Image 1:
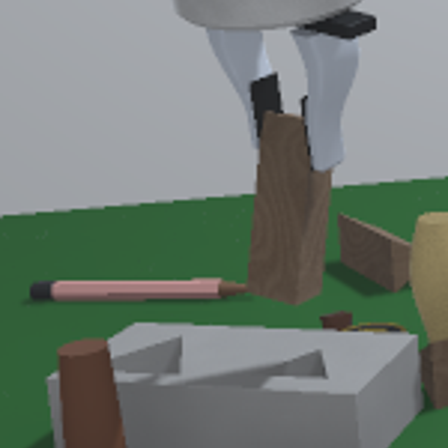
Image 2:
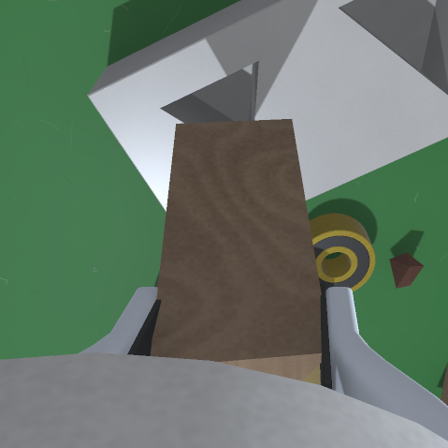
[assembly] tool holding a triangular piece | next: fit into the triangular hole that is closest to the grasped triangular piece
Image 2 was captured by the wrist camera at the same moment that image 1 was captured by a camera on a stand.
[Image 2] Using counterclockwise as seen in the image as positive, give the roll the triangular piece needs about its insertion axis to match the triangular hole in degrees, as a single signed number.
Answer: 23

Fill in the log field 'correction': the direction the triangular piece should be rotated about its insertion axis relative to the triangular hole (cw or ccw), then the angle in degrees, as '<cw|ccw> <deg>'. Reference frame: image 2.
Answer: ccw 23

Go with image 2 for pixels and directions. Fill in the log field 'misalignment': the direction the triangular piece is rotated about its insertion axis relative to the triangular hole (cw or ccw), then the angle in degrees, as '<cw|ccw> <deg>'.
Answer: cw 23

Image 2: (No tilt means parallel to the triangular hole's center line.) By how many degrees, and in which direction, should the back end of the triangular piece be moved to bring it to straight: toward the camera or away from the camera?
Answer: 13°, toward the camera

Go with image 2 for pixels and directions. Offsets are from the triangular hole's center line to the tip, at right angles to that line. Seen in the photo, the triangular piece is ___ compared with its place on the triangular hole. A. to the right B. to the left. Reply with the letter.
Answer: A

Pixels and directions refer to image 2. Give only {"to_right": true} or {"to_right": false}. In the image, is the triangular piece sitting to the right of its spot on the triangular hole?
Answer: {"to_right": true}
